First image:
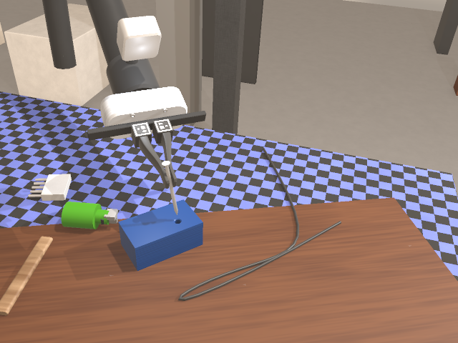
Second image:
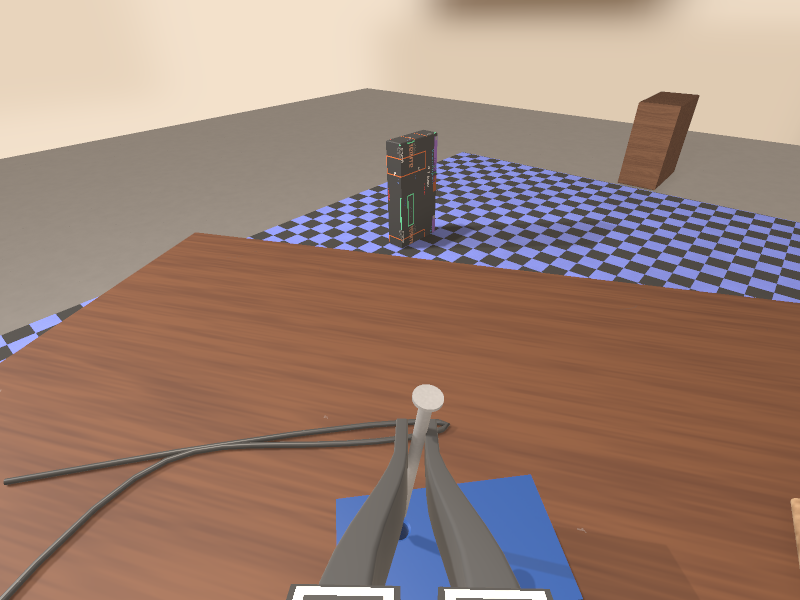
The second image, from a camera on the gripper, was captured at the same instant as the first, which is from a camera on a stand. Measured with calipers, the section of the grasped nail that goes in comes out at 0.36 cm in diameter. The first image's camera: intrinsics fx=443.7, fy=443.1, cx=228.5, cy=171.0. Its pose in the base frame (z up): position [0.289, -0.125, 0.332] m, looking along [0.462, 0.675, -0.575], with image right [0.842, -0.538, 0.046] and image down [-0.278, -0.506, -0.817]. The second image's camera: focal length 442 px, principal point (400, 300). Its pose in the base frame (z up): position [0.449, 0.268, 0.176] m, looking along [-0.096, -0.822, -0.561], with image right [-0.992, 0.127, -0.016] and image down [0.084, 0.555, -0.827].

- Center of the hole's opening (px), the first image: (177, 221)
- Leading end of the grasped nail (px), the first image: (177, 214)
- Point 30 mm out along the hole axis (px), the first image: (177, 198)
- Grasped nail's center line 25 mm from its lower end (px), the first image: (172, 195)
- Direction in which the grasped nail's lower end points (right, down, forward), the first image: [0.10, 0.81, 0.57]
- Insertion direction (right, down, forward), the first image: [-0.05, 0.82, 0.58]
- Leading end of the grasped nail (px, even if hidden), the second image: (399, 521)
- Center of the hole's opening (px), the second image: (399, 529)
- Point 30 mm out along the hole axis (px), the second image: (397, 477)
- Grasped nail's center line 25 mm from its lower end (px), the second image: (408, 481)
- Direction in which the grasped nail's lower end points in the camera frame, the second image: [-0.11, 0.78, 0.61]
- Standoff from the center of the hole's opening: 0.8 cm
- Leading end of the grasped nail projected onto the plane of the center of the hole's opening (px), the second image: (399, 533)
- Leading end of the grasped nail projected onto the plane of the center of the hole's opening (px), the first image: (177, 220)
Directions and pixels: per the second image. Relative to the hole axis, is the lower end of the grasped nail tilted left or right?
Left
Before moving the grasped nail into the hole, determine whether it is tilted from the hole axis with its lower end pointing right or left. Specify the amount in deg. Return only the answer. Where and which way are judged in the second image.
7° left
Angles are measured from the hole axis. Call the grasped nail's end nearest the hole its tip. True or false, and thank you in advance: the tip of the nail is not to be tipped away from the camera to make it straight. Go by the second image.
True
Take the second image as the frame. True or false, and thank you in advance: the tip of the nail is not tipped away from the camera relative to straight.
False
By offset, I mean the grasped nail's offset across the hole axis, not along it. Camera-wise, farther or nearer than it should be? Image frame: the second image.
Nearer
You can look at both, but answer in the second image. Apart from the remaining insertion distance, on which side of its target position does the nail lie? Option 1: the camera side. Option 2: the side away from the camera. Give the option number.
1
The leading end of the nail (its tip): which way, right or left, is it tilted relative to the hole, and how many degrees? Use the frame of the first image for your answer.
Right, 8°
